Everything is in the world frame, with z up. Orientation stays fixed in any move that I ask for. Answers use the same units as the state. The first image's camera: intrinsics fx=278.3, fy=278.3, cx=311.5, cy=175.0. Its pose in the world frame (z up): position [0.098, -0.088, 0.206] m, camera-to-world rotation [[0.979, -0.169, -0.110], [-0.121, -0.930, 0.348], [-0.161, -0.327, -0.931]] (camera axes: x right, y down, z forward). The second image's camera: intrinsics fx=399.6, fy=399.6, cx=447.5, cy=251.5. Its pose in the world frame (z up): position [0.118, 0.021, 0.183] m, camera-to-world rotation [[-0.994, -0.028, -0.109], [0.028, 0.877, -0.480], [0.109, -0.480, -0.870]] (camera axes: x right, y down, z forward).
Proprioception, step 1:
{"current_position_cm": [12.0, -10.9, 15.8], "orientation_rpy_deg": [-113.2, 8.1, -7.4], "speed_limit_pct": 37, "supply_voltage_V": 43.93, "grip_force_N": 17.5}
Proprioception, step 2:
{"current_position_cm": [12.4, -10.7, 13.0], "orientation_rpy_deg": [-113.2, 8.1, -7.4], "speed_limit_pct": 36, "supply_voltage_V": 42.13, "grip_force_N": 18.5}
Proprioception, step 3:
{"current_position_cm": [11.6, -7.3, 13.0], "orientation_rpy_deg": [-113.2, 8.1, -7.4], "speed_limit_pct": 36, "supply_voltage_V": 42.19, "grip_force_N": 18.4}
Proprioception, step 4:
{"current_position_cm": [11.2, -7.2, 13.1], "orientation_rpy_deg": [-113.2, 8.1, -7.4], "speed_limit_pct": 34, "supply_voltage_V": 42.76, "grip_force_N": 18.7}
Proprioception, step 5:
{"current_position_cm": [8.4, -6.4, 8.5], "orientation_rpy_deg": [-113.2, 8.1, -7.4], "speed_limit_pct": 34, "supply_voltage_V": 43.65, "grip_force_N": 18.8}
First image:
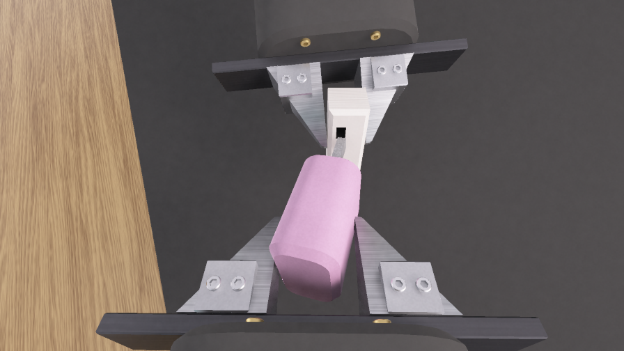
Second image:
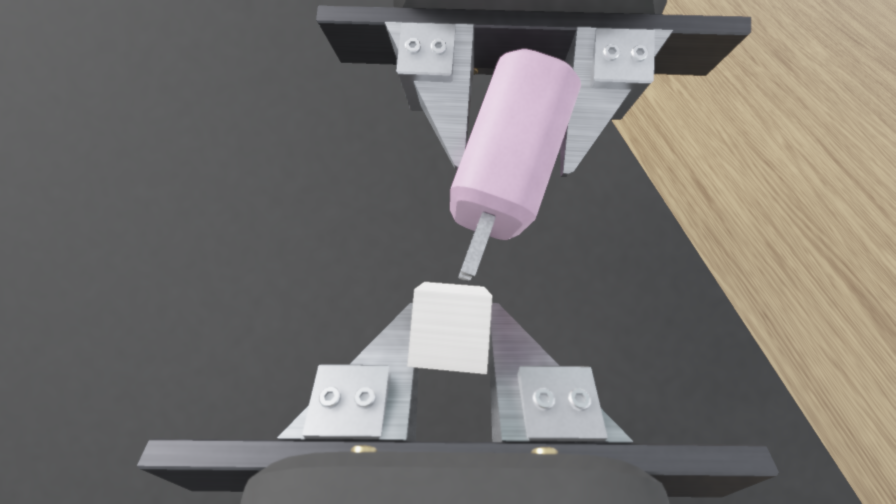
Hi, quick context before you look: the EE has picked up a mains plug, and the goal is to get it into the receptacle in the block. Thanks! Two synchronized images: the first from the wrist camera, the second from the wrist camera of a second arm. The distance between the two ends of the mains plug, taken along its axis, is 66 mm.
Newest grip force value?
18.8 N

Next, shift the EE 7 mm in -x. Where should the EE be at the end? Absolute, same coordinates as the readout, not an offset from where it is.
[7.7, -6.4, 8.5]

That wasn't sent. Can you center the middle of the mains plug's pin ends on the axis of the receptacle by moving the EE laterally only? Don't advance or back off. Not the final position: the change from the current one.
[-0.1, 0.1, 0.3]
